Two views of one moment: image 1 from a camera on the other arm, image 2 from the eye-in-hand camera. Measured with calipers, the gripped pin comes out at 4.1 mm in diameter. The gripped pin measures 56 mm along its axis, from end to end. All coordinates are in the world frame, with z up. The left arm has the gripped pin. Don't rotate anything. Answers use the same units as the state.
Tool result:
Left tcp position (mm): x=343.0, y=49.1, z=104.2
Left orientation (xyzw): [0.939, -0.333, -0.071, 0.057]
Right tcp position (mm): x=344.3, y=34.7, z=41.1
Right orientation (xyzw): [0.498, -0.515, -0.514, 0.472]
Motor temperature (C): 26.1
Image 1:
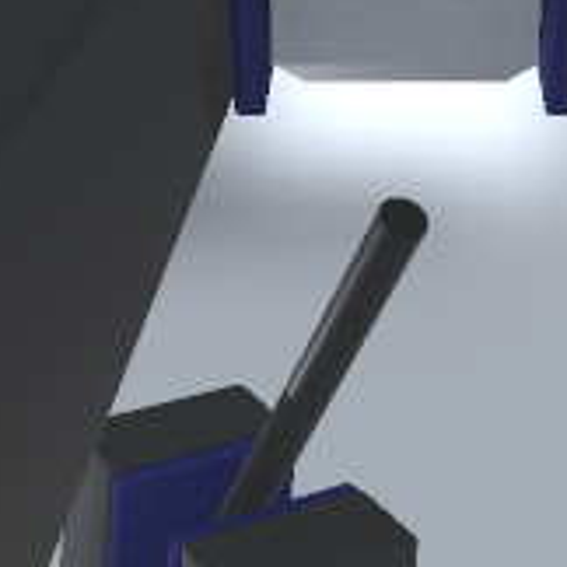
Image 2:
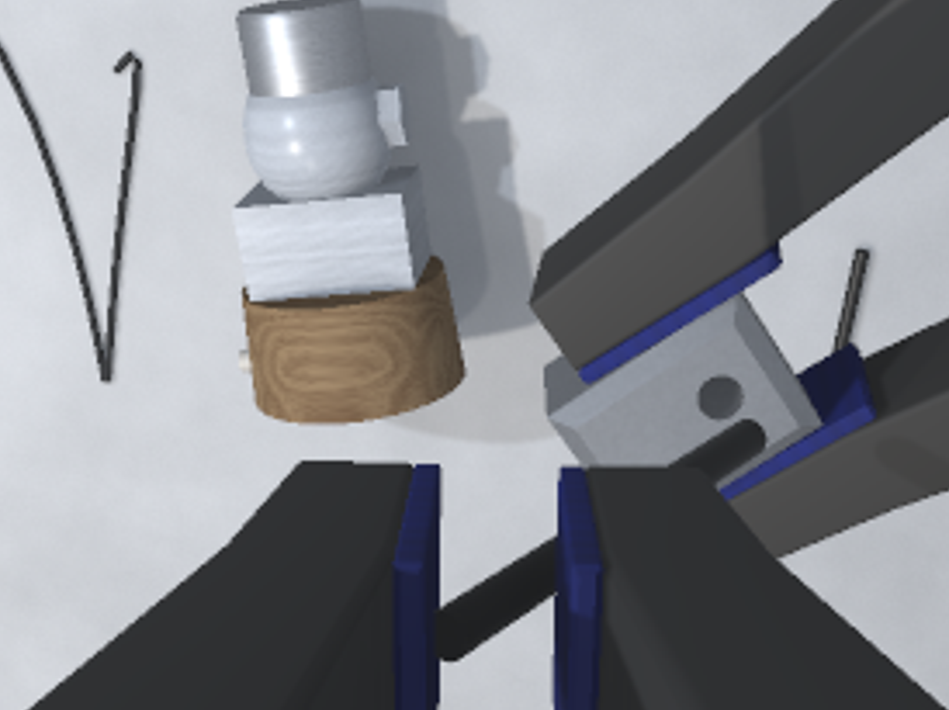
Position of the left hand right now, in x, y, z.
x=343.0, y=49.1, z=104.2
